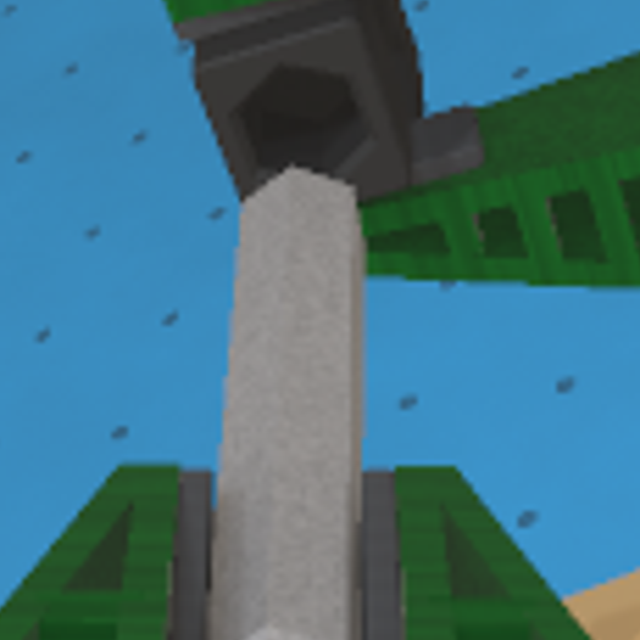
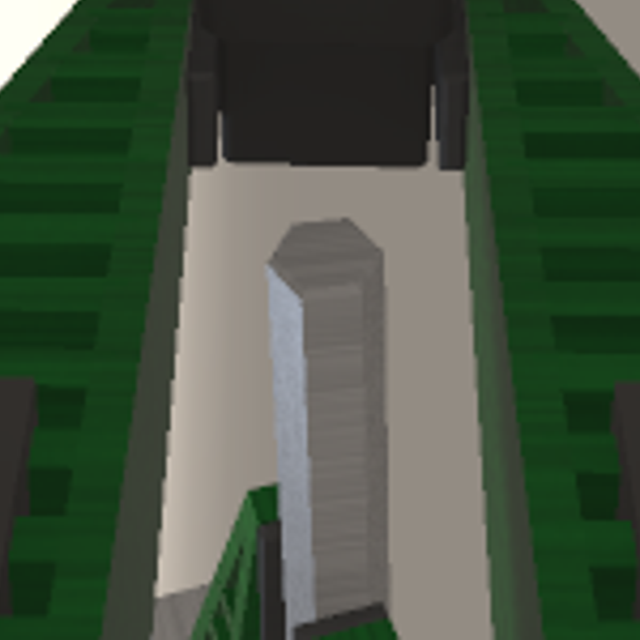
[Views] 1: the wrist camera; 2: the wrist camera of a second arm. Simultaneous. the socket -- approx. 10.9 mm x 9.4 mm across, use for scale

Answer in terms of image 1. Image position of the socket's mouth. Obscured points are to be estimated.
(303, 129)
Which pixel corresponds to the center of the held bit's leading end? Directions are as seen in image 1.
(303, 218)
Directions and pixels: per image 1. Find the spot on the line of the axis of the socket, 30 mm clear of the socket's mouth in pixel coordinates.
(303, 315)
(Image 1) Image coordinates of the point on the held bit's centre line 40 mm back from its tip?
(288, 541)
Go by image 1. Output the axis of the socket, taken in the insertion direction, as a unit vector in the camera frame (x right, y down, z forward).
[0.00, -0.44, 0.90]
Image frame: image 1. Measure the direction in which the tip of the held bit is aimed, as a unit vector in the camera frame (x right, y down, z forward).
[0.02, -0.48, 0.88]
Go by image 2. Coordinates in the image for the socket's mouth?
(327, 108)
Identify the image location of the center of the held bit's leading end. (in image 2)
(325, 253)
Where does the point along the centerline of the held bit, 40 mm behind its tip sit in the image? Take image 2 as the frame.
(336, 566)
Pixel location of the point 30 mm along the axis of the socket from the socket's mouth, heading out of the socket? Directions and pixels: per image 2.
(325, 378)
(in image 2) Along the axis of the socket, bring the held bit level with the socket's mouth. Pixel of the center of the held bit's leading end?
(327, 108)
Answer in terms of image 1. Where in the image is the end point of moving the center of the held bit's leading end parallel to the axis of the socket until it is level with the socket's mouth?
(303, 128)
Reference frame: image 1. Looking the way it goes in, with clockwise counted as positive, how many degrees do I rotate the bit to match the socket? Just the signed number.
-8
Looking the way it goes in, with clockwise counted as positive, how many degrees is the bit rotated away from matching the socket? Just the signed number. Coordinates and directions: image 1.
+8
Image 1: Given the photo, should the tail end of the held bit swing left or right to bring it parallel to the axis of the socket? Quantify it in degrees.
right, 1°
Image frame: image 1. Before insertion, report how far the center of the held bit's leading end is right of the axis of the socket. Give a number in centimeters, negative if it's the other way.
0.00
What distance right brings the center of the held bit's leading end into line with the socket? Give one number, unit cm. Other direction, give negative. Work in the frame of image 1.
0.00
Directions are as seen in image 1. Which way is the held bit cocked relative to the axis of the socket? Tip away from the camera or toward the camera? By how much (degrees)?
toward, 2°
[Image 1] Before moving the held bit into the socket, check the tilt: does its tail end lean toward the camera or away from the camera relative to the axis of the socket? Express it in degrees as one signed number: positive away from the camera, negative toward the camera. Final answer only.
+2
